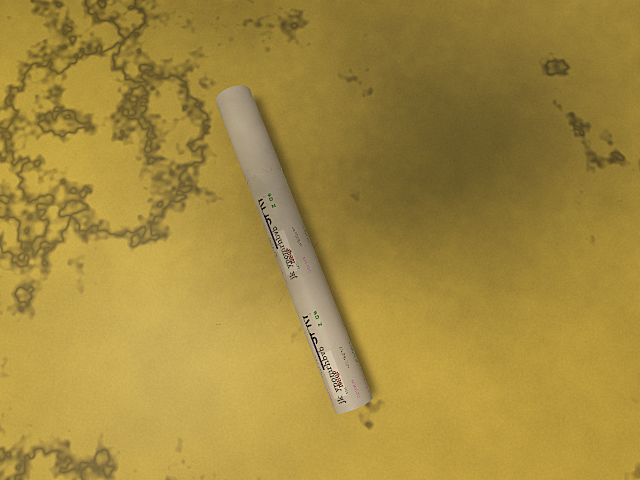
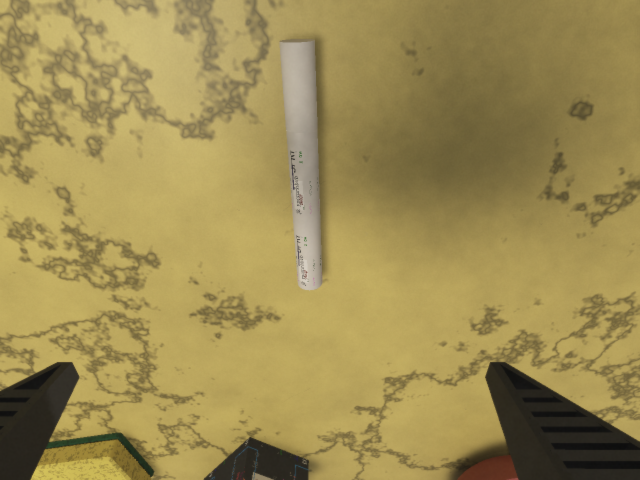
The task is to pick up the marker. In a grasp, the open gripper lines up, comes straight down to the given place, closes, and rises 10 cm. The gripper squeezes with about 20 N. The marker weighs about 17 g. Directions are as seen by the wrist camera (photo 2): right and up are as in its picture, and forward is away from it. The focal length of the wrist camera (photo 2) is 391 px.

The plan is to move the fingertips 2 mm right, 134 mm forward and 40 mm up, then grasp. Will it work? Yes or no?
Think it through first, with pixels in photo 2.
Open fingertips: (221, 226) and (394, 225)
Their height above the table: 8 mm
Way in: clear.
The fingers overlap it by 8 mm from their tips.
Width at the pads: 15 mm
Once gripped, the pads press on it head-on.
Weight: about 17 g
Center of mass: (304, 181), 28 mm horizontally from the middle of where it's gripped
The pads can hold that.
Answer: Yes

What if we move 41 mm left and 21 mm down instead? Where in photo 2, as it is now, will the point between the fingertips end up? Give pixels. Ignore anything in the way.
(117, 455)

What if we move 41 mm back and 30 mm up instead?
(253, 253)
